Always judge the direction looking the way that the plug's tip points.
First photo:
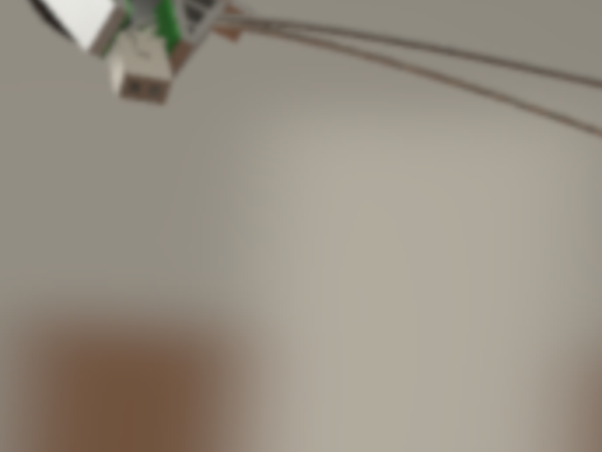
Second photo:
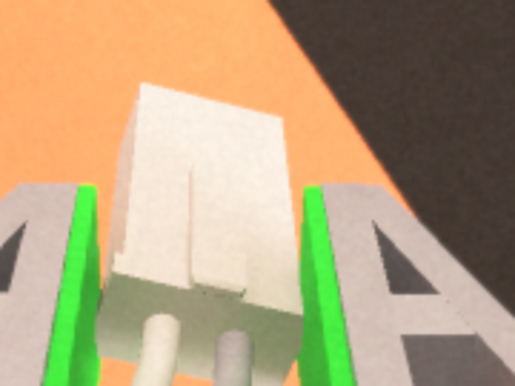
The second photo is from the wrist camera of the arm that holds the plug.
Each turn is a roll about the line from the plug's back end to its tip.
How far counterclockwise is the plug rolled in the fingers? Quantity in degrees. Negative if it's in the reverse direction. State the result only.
-17
